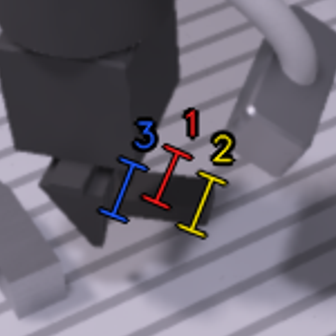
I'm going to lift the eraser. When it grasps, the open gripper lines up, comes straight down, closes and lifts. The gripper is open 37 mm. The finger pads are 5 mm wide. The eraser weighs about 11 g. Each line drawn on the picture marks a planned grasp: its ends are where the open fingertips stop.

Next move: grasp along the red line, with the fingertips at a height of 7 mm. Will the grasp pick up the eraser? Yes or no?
No
